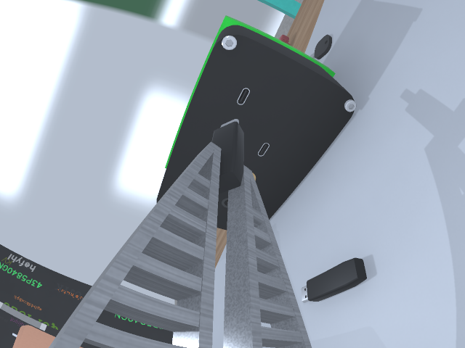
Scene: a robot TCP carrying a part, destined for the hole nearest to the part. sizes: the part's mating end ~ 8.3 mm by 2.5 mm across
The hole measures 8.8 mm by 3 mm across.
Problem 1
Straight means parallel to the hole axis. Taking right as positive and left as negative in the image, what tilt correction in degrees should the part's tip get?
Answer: -2°

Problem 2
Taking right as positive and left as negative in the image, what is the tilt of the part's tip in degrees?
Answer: 2°

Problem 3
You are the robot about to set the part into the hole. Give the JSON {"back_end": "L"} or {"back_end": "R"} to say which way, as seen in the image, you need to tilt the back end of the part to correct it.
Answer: {"back_end": "R"}

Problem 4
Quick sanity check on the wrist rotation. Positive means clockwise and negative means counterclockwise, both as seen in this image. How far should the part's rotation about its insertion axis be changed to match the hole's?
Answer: -38°

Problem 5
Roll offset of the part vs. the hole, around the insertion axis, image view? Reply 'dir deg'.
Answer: cw 38

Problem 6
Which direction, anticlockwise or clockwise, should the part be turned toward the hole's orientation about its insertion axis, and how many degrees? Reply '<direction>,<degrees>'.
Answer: anticlockwise,38

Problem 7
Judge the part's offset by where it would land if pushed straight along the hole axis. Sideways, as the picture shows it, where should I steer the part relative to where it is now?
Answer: Further right

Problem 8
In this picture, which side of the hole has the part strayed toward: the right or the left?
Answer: It has strayed toward the left.

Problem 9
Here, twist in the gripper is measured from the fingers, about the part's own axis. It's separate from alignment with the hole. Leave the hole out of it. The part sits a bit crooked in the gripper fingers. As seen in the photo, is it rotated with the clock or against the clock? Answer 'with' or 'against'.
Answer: with

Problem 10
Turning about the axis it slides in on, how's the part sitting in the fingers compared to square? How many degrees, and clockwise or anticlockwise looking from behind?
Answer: 20 degrees clockwise

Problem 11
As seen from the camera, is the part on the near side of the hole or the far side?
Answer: far

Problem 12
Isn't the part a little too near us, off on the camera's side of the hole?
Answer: No
